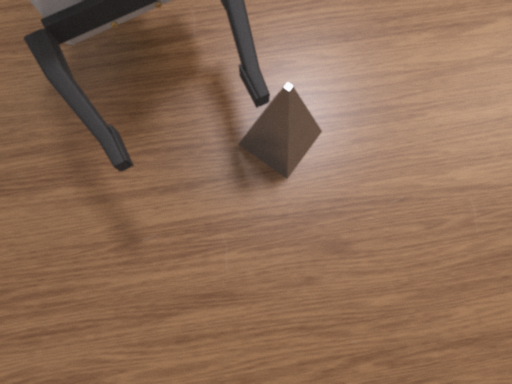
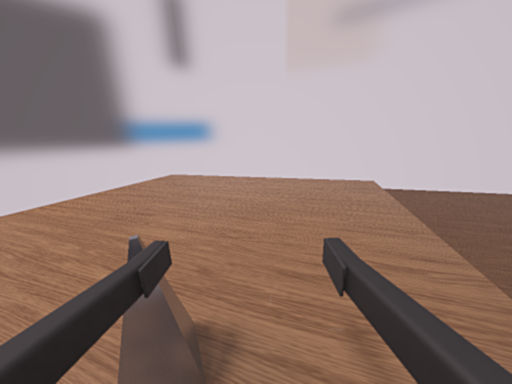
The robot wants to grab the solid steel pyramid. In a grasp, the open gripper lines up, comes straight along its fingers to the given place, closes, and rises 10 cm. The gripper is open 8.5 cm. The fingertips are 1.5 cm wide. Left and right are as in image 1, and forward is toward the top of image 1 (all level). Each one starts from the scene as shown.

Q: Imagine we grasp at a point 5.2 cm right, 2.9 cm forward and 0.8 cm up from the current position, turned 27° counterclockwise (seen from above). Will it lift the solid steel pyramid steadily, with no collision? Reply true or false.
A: false

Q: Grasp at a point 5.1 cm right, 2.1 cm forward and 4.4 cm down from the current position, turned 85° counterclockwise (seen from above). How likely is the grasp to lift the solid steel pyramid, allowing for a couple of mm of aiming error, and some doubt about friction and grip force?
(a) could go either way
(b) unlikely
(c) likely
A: b
